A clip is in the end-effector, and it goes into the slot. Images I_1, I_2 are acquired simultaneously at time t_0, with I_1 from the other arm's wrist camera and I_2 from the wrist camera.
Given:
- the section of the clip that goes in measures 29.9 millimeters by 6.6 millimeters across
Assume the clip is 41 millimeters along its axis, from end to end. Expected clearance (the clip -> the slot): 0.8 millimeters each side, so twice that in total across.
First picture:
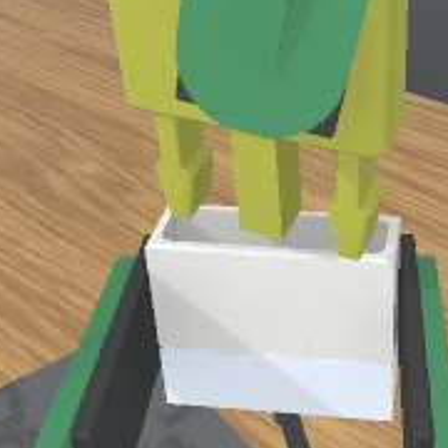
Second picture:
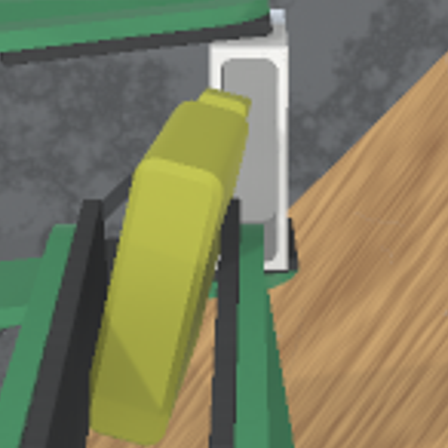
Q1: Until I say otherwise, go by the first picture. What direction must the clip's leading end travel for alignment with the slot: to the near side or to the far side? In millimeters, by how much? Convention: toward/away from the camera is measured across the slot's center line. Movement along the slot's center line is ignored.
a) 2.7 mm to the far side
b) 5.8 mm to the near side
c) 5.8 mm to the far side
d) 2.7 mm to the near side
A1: c
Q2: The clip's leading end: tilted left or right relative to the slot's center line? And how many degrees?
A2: 1° right
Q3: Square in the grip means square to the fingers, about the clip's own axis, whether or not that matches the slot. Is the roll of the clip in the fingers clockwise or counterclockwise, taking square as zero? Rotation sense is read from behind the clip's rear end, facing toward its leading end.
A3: clockwise
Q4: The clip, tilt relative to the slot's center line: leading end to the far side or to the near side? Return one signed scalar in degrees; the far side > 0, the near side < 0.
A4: 7
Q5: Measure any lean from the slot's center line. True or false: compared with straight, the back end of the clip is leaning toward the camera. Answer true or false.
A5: true
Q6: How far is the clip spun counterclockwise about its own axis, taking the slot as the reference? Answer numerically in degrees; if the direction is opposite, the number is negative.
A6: -13
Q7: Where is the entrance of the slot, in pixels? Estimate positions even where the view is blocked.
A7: (275, 229)
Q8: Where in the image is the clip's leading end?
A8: (271, 221)
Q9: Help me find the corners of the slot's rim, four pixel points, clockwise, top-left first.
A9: (175, 207), (389, 220), (384, 254), (158, 239)
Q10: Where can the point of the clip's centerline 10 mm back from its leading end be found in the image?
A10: (266, 161)
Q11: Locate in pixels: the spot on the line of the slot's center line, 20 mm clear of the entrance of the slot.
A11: (268, 103)
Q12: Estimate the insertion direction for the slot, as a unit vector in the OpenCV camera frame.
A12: [0.00, 0.87, 0.49]
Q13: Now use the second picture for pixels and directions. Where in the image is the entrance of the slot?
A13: (249, 162)
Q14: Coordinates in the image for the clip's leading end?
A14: (208, 180)
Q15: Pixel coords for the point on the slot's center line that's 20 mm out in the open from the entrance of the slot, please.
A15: (248, 212)
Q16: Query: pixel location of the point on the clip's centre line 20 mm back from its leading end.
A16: (183, 235)
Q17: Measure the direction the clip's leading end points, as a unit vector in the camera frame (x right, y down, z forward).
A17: [0.11, -0.24, 0.96]
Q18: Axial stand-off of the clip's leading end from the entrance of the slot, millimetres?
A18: 5.3 mm
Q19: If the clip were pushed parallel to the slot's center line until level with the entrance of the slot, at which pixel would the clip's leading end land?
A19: (210, 168)
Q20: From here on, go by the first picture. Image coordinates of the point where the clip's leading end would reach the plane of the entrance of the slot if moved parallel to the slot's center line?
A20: (273, 254)
